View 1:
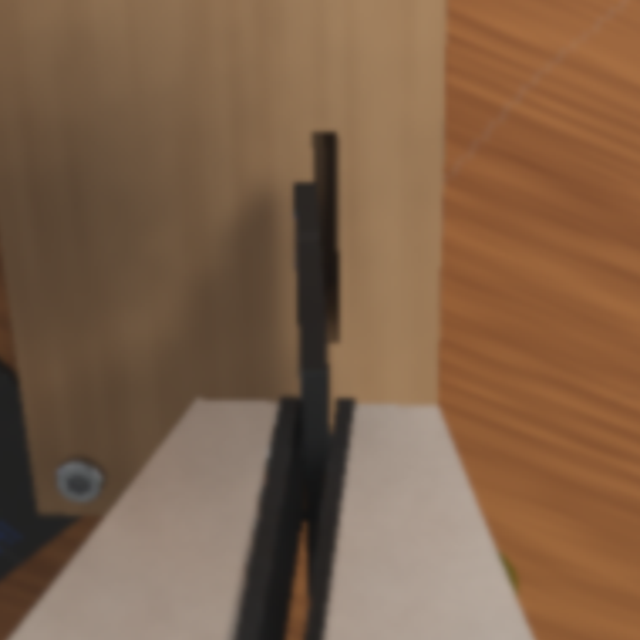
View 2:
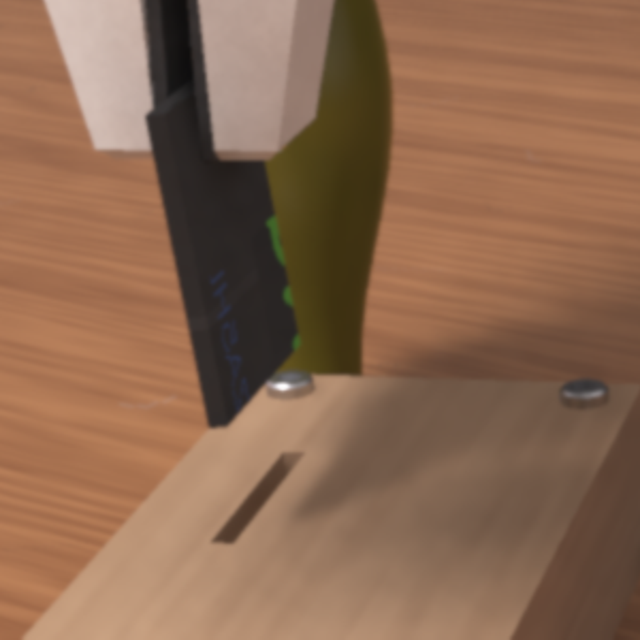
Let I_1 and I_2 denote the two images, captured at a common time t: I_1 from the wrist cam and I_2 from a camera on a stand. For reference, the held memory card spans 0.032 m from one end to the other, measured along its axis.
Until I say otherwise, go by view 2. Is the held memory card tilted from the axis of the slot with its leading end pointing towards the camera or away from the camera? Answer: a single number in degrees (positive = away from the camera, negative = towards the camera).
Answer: -2
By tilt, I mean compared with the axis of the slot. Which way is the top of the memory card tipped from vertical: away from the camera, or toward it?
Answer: away
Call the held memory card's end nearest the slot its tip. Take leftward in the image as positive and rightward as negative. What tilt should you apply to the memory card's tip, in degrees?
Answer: 6°
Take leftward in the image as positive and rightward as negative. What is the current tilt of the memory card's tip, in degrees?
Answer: -6°
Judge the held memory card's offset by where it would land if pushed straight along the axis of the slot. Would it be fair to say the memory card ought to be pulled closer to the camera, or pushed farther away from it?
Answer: pushed
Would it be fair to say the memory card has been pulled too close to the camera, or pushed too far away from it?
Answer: pulled
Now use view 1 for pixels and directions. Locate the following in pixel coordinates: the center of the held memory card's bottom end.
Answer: (307, 296)
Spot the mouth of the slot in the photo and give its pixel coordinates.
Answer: (326, 241)
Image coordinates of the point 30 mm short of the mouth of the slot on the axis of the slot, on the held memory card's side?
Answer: (298, 406)
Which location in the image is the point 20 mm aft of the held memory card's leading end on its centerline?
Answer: (313, 416)
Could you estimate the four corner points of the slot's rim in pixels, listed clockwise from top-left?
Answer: (311, 130), (337, 131), (340, 344), (317, 343)
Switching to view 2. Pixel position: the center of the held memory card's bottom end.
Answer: (256, 386)
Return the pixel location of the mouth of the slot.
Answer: (259, 495)
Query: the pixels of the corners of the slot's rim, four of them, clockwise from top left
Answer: (283, 451), (305, 452), (233, 543), (209, 542)
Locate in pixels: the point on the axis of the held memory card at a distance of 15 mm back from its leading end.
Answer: (228, 245)
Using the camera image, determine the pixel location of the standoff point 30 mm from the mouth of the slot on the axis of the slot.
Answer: (236, 216)
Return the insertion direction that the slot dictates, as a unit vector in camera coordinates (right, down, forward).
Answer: [0.06, 0.97, 0.25]
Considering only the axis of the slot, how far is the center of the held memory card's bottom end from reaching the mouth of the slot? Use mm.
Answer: 12.2 mm
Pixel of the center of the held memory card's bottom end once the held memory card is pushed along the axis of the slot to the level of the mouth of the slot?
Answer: (265, 498)
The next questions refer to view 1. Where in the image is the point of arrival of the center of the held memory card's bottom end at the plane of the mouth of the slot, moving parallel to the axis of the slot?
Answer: (318, 236)
